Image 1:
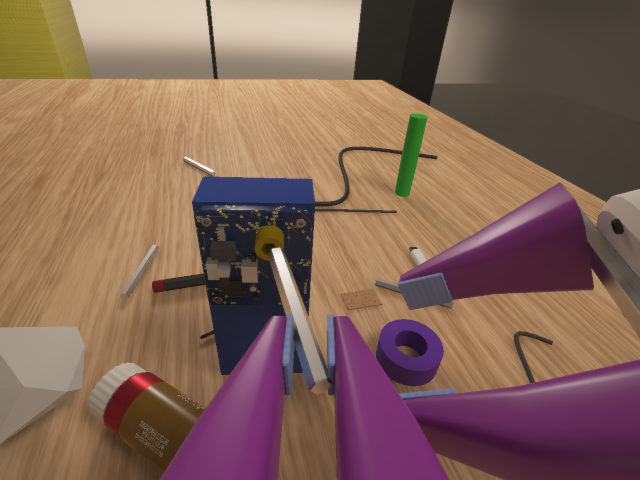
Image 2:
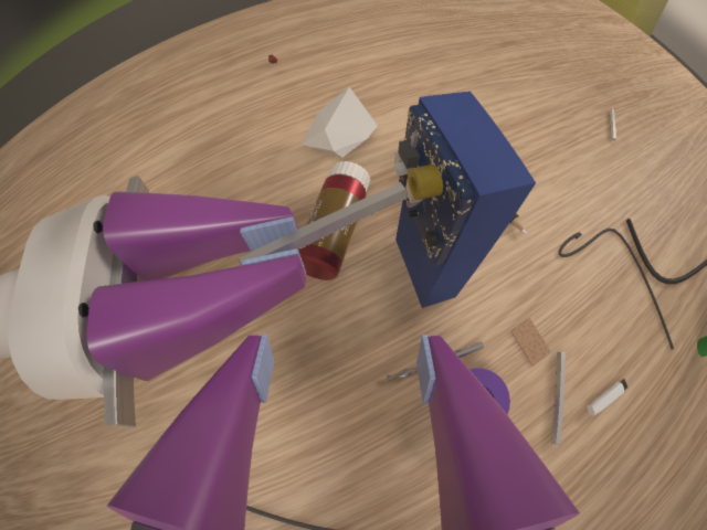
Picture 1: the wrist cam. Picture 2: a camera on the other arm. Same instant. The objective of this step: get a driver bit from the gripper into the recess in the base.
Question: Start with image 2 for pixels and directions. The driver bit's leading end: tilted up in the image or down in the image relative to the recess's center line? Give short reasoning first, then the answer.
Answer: Leading end at (403, 190)
50 mm back along its center line: (282, 247)
If it were straight, that would be at (274, 223)
The difference has a component of 23.7 px down in the image
At about 2.78 px/mm, that's 23.7 / 2.78 = 8.5 mm
Its tail end leans asin(8.5 / 50) = 10° that way, so its leading end points up in the image
Answer: Up

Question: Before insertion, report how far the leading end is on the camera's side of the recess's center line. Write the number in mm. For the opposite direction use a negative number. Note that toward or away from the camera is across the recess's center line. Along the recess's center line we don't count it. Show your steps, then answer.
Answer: Image 2: leading end at (403, 190), recess at (413, 184)
Image 1: leading end at (276, 253), recess at (269, 249)
Let g be the gap along the axis, d the offset away from image 2's camera, and s the offset downward in image 2
s ≈ 1.4 mm
In image 2 it looks 4.4 mm out along the axis: 0.95 g + 0.32 d = 4.4
In image 1 it looks 3.1 mm across the axis (right is positive): -0.49 d + 0.87 s = 3.1
Solving: g = 5.9 mm, d = -3.8 mm
Answer: 3.8

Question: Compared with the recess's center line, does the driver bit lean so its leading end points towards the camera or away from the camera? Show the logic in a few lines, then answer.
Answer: If it were straight, the driver bit would be seen about 73° from end-on
It's seen about 65° from end-on
Its tail end leans 73 - 65 = 8° towards the camera, so its leading end points away from the camera
Answer: Away

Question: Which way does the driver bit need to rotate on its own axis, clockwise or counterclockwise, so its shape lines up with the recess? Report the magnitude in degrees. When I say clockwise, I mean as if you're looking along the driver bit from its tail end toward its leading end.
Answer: Clockwise, 3°
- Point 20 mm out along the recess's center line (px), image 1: (267, 279)
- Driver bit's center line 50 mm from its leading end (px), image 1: (306, 344)
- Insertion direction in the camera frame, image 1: [-0.07, -0.58, 0.81]
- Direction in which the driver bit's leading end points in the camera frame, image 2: [0.87, -0.44, 0.20]
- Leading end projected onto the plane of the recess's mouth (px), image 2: (417, 187)
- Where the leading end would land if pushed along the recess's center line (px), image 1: (276, 245)

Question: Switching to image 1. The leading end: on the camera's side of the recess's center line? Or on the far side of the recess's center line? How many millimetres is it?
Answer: Camera's side, 2.4 mm
